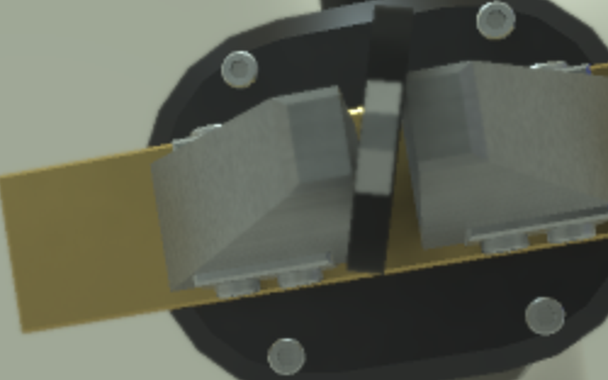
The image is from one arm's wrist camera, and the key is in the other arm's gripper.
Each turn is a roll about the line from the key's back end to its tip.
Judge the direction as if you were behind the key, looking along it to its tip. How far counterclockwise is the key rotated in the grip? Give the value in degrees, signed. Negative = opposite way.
15

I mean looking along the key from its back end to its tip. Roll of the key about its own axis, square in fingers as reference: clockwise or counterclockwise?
counterclockwise

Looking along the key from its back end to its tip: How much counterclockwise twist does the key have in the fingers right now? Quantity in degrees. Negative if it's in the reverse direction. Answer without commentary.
15
